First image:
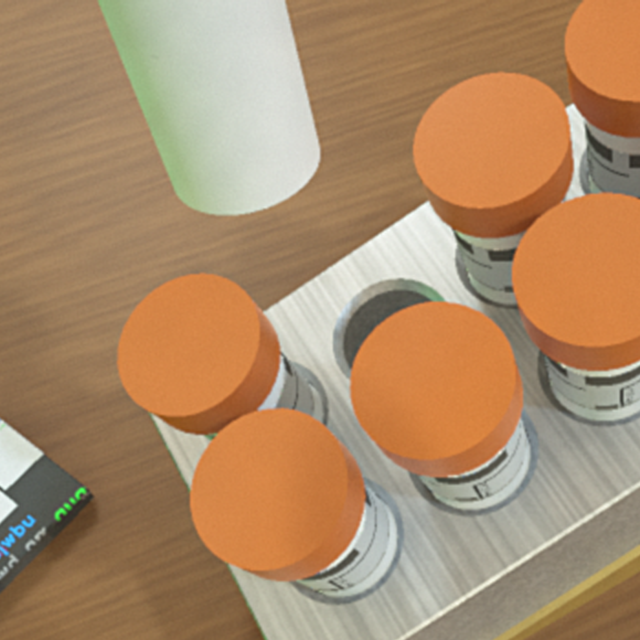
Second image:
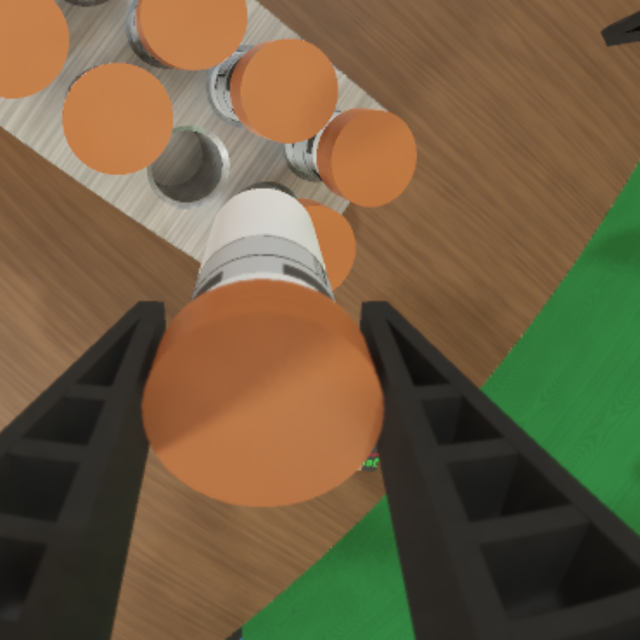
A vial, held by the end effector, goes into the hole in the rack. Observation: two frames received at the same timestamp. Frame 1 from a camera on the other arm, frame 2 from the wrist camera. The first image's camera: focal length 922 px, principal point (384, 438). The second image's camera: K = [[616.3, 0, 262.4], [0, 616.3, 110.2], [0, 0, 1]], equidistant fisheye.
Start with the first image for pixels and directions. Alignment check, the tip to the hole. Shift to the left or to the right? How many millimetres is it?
7.1 mm right

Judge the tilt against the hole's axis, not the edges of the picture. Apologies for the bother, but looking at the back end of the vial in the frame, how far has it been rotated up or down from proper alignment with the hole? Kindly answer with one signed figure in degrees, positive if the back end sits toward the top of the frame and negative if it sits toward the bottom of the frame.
+18°
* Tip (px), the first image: (247, 169)
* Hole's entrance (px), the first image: (392, 334)
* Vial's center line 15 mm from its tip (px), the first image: (222, 89)
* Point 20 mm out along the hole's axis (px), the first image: (369, 296)
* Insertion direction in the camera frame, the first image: [0.25, 0.31, 0.92]
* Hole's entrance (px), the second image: (188, 167)
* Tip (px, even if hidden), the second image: (262, 237)
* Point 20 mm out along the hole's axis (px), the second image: (201, 177)
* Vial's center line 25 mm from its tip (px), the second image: (262, 273)
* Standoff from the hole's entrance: 70.6 mm
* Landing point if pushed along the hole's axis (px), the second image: (198, 184)
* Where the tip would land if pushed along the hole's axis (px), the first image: (363, 341)

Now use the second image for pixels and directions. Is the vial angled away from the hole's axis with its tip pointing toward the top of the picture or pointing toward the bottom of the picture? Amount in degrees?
1 degree up

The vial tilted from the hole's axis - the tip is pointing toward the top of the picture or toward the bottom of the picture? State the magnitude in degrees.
1 degree up

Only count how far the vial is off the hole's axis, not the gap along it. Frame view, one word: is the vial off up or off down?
down

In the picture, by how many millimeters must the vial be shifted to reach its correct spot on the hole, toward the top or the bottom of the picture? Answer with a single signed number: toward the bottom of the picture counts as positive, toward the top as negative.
-6.2 mm

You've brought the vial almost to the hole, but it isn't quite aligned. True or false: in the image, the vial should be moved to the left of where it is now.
True
